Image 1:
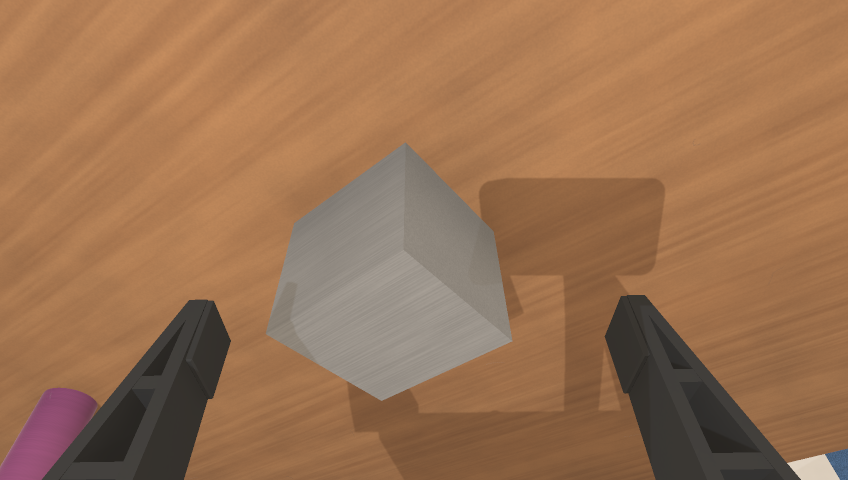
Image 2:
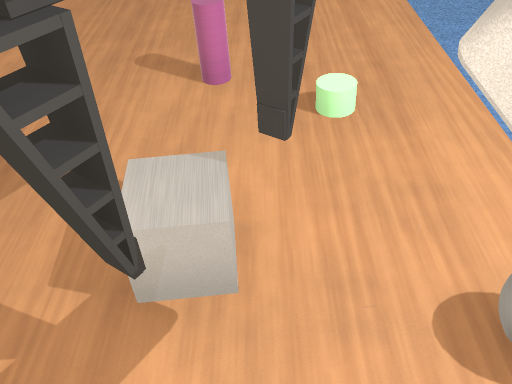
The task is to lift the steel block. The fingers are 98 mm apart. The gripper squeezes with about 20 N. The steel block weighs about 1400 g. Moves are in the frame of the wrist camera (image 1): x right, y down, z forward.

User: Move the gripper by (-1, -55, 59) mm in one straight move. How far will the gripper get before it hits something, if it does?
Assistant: About 75 mm

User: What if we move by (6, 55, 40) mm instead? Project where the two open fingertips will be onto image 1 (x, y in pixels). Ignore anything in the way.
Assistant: (288, 470) and (585, 465)

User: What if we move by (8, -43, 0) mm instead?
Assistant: (254, 150) and (643, 148)
